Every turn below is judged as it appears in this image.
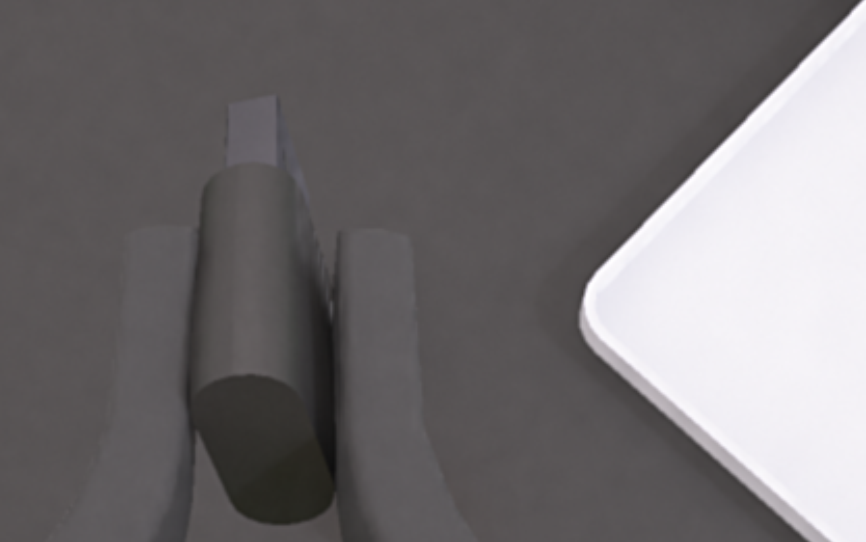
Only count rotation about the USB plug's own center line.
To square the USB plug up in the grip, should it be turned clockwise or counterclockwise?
clockwise

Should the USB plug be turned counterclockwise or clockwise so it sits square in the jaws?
clockwise
